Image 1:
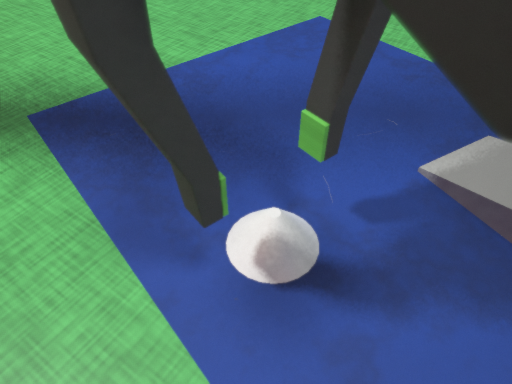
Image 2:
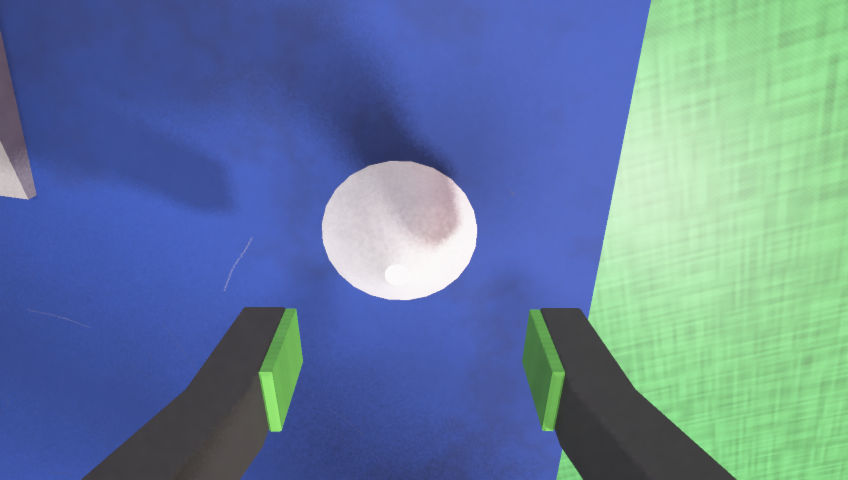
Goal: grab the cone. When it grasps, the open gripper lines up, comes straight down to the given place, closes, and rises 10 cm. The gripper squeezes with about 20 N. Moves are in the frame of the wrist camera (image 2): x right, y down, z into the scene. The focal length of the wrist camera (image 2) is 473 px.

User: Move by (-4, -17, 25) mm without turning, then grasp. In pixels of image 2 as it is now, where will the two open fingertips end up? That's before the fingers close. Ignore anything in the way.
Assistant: (309, 245) and (488, 247)

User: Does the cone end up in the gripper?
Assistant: No

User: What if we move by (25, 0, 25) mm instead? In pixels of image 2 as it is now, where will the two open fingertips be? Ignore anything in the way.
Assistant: (424, 314) and (600, 315)

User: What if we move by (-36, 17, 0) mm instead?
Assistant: (121, 418) and (347, 418)

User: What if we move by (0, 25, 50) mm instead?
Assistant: (343, 383) and (490, 383)

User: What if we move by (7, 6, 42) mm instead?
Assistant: (361, 327) and (517, 328)

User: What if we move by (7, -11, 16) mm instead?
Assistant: (350, 273) and (542, 274)
